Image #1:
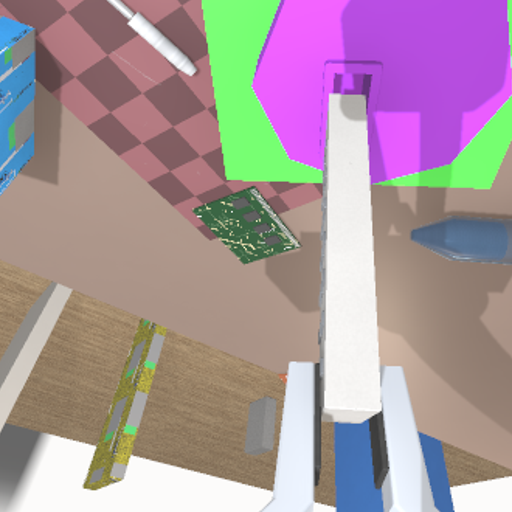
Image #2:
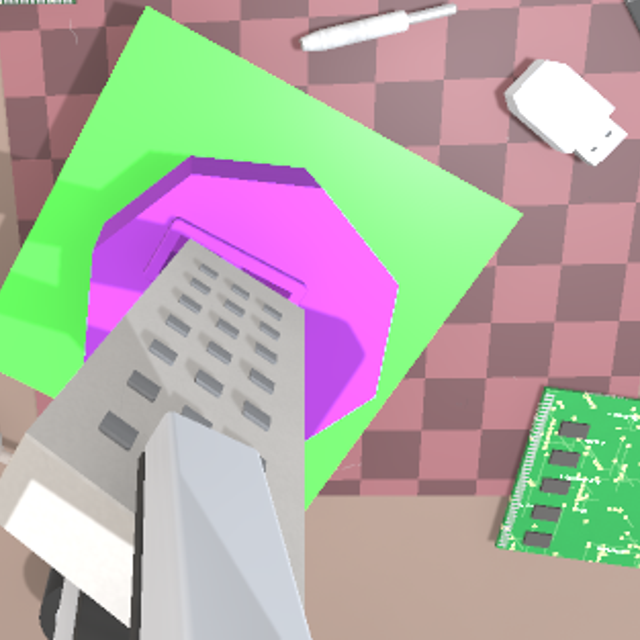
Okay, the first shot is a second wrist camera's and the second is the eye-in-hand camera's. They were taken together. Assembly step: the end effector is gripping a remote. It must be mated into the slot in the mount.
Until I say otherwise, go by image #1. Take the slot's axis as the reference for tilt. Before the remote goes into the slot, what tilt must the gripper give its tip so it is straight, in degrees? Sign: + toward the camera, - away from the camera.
-14°
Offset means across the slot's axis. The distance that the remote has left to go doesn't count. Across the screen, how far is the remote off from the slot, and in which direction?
2.7 mm to the left
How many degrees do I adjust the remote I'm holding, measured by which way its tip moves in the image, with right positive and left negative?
-3°
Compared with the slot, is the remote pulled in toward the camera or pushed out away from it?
Pulled in
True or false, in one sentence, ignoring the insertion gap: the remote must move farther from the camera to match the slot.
True, it must move farther from the camera.
